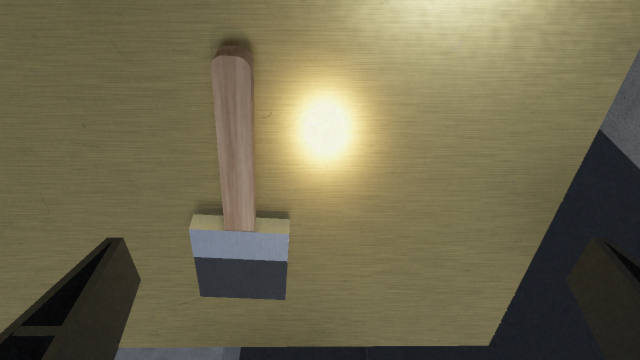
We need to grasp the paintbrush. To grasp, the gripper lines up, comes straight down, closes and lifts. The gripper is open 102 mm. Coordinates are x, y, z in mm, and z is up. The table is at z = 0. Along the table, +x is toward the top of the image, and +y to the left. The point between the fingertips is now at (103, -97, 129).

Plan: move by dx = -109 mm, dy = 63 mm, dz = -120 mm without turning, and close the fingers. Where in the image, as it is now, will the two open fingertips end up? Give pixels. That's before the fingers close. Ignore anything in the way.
(147, 222) and (312, 222)

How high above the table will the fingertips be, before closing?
8 mm

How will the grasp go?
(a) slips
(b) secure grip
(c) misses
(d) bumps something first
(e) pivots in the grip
b

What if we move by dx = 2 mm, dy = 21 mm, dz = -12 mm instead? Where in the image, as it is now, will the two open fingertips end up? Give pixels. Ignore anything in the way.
(62, 217) and (474, 217)

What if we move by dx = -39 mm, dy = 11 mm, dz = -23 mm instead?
(155, 282) and (463, 281)
